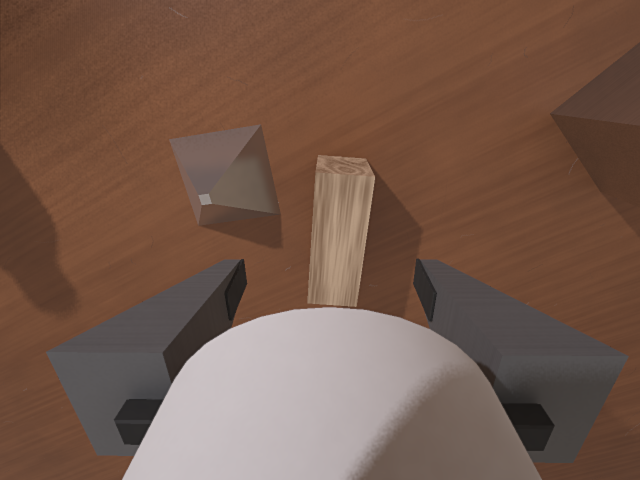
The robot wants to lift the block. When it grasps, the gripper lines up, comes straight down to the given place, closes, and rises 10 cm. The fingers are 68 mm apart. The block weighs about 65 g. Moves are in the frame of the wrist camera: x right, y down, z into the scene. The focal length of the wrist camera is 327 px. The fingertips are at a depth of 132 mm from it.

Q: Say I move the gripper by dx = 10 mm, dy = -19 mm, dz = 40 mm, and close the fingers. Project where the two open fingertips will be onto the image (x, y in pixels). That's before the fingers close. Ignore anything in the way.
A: (281, 228) and (410, 228)

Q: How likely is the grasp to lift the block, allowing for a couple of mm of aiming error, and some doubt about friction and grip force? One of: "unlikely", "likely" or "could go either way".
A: unlikely

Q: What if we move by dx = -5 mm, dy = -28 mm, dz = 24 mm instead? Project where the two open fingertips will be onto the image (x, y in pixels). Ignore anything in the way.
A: (247, 208) and (389, 207)

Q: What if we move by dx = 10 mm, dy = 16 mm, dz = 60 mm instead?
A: (286, 289) and (402, 289)

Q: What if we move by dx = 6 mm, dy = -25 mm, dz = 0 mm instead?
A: (261, 208) and (430, 207)
